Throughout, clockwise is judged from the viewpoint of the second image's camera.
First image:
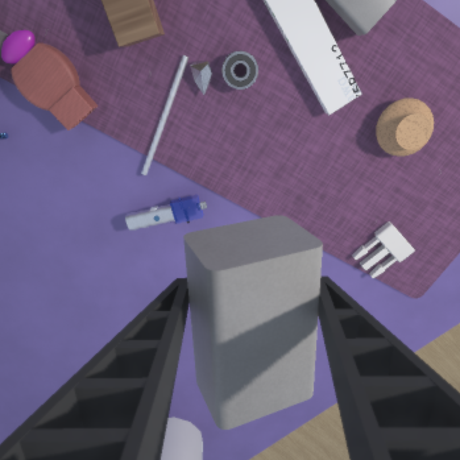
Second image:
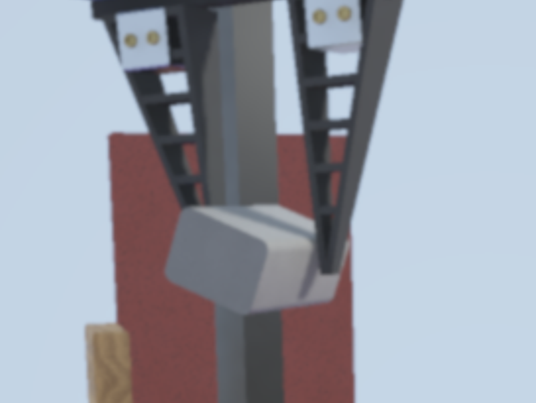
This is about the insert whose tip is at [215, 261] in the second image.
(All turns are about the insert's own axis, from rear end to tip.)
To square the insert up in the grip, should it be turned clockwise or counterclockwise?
Counterclockwise
